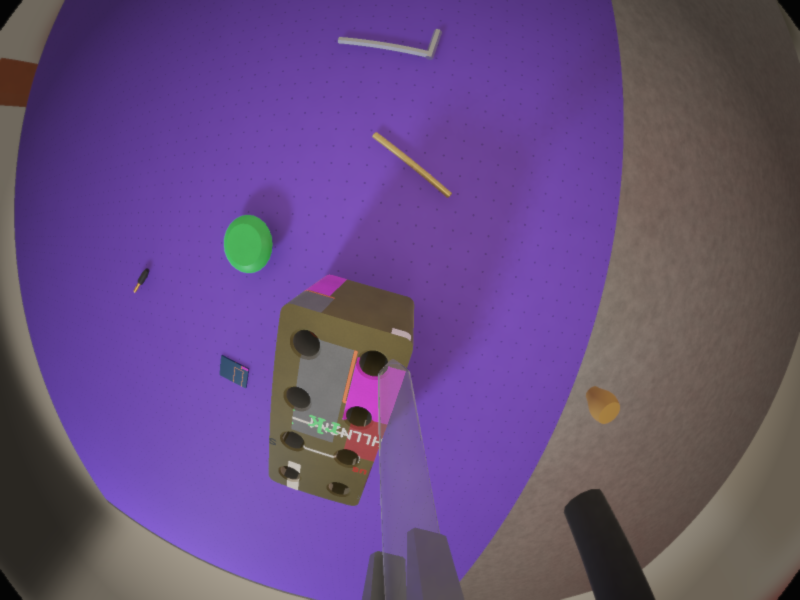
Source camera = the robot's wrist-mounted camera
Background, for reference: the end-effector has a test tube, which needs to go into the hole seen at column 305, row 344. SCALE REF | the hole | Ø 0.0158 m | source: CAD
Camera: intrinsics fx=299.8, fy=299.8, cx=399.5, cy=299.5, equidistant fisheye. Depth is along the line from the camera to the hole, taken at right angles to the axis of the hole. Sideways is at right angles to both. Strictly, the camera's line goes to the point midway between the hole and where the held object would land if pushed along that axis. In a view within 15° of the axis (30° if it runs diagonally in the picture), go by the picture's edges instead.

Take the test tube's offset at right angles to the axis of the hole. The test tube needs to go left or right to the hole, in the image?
Left

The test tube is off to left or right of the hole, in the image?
Right

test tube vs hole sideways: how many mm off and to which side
44 mm, right

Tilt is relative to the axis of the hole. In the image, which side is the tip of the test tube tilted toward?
Left

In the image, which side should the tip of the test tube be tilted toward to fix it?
Right
